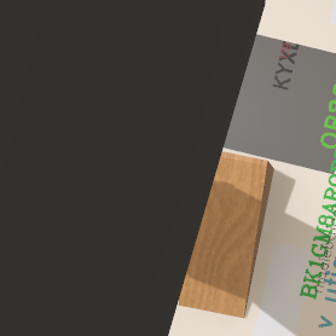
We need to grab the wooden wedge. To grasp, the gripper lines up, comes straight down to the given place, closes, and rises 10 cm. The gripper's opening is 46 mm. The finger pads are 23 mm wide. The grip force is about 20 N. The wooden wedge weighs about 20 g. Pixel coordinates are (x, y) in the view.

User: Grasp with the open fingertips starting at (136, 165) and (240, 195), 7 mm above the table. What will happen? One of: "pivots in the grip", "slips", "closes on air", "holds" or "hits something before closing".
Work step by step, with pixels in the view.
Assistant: Way in: a finger hits the wooden wedge at (240, 164).
Answer: hits something before closing
